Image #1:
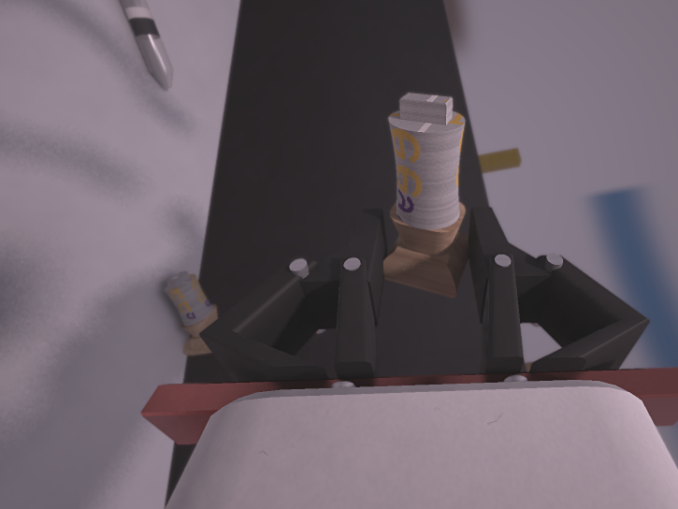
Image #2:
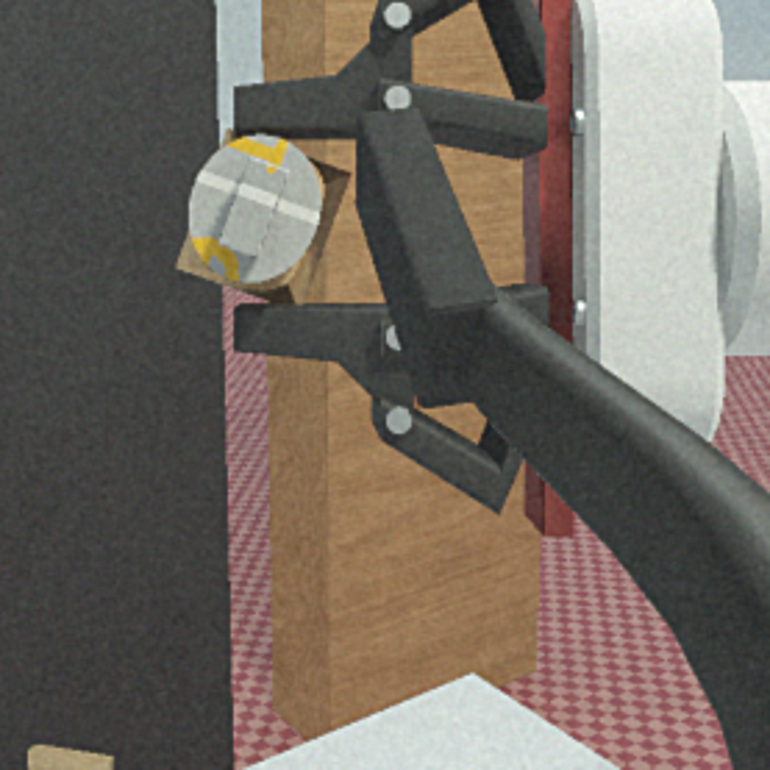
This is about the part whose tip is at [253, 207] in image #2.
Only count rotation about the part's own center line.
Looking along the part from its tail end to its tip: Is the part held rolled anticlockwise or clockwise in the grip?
Anticlockwise

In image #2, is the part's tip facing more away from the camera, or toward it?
Toward
